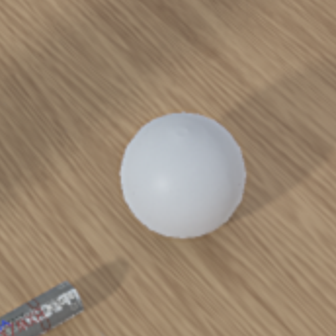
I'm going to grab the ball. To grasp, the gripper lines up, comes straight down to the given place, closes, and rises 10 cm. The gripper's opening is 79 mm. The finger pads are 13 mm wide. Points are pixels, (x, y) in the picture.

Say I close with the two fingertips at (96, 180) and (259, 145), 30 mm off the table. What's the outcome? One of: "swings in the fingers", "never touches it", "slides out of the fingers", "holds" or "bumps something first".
holds
